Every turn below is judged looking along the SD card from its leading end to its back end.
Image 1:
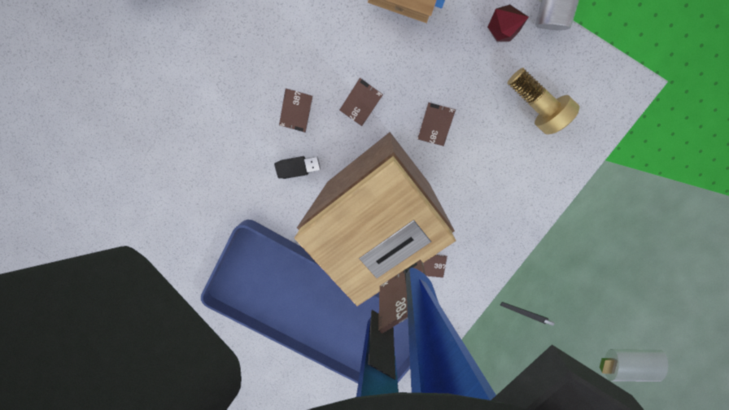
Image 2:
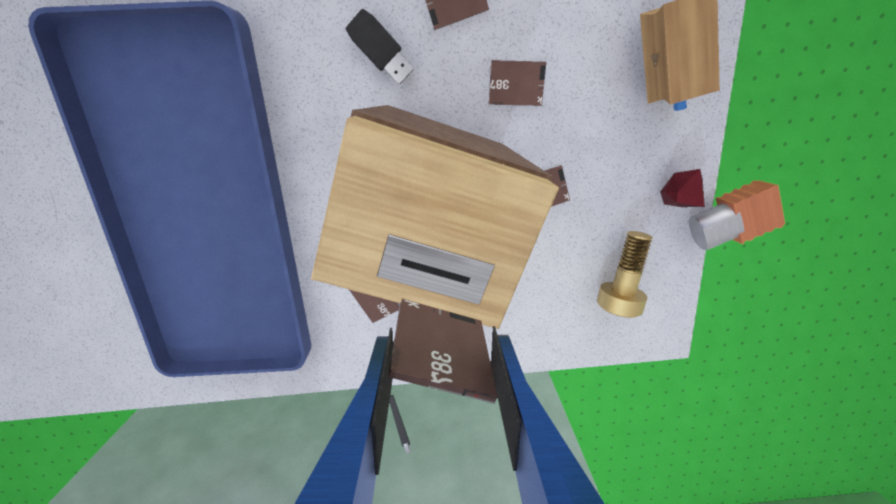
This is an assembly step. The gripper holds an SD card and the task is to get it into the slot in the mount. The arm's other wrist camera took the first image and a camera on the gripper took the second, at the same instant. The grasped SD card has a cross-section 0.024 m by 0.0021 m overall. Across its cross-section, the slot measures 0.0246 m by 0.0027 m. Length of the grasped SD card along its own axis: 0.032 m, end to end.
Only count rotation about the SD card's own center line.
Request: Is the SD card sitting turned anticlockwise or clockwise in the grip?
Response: Anticlockwise
